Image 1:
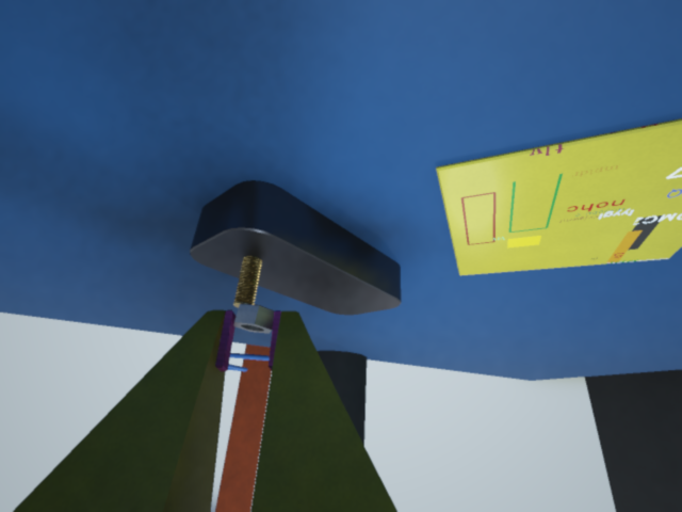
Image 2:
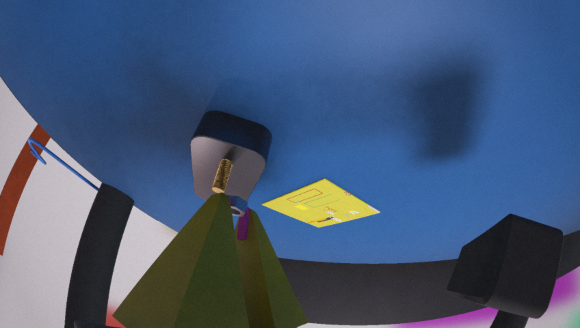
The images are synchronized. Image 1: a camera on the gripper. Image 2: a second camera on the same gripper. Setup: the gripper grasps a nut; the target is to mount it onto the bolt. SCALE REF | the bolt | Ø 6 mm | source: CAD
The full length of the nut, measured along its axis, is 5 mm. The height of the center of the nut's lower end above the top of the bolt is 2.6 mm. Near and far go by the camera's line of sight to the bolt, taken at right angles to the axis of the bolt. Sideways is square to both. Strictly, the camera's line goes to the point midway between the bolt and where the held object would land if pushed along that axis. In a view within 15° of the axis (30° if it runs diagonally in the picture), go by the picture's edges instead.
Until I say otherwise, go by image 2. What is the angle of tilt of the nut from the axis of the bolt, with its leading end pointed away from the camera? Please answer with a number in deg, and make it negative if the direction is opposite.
3
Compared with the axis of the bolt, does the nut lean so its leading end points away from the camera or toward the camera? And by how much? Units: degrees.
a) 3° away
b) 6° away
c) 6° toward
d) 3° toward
a
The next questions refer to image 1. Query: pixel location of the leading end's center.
[257, 309]
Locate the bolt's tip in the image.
[243, 306]
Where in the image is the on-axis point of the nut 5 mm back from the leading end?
[252, 327]
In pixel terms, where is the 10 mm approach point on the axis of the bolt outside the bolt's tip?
[236, 340]
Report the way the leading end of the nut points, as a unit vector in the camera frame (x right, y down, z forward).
[0.14, -0.89, 0.43]
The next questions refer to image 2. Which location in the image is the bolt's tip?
[217, 190]
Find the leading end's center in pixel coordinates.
[236, 200]
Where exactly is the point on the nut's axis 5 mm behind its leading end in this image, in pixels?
[233, 211]
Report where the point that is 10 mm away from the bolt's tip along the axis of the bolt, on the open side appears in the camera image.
[211, 211]
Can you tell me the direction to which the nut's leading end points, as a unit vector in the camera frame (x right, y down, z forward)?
[0.17, -0.79, 0.58]
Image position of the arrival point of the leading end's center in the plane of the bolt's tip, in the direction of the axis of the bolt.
[238, 195]
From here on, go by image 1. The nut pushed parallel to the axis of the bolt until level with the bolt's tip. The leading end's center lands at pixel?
[258, 300]
